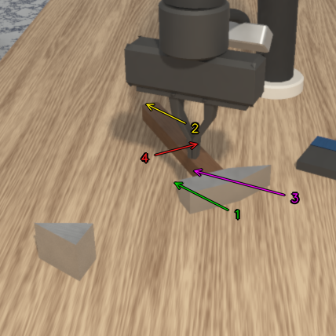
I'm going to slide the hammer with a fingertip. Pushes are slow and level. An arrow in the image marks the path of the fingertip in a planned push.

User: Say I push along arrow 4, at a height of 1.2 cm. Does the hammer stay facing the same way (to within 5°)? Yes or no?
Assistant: No
